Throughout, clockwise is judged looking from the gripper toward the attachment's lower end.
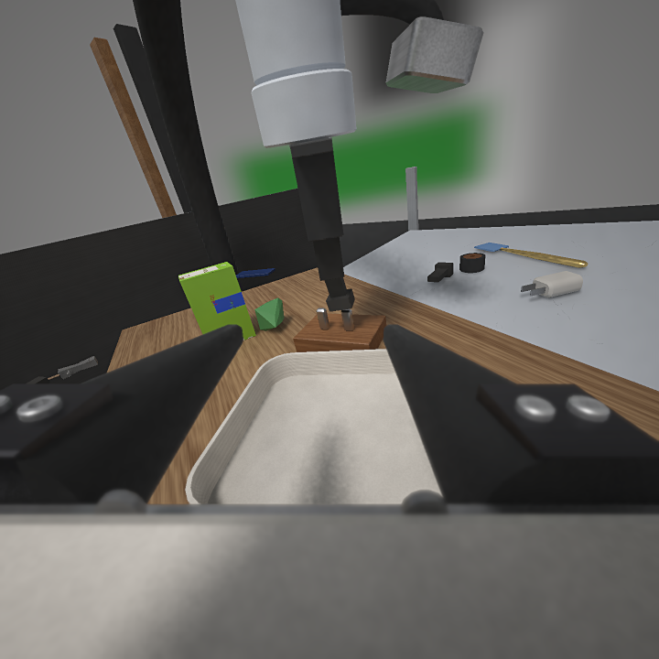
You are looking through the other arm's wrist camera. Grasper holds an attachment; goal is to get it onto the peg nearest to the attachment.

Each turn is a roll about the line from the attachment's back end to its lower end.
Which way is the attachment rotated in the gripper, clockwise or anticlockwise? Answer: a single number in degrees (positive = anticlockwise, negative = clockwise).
-17
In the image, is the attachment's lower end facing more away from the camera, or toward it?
Away
